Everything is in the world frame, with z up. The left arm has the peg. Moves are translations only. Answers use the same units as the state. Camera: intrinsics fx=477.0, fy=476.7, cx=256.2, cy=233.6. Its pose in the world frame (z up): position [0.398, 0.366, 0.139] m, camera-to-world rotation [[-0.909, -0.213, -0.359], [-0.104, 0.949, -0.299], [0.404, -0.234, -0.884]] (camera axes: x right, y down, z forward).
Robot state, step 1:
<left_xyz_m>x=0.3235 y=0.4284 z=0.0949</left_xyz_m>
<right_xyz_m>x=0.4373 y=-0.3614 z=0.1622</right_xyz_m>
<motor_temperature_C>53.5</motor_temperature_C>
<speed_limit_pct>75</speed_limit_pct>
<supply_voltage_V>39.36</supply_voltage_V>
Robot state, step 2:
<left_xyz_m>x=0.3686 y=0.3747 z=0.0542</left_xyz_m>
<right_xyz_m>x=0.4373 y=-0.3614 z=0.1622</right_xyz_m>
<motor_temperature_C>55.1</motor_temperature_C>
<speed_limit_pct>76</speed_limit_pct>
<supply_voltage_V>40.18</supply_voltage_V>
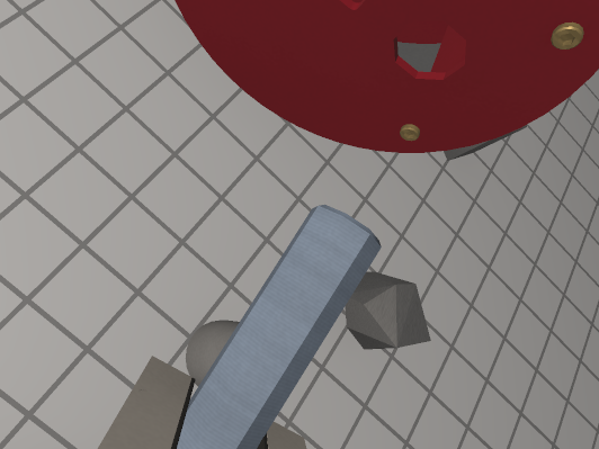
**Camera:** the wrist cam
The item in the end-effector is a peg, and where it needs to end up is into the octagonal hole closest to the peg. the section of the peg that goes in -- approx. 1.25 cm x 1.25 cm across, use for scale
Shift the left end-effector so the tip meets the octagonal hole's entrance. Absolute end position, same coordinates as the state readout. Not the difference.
x=0.3559 y=0.3381 z=0.0595
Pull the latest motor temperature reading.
55.1 C
